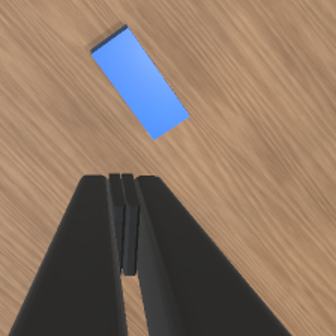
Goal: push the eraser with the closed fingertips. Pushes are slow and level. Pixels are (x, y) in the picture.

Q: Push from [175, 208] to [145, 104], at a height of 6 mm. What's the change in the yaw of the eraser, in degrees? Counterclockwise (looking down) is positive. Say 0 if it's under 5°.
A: 0
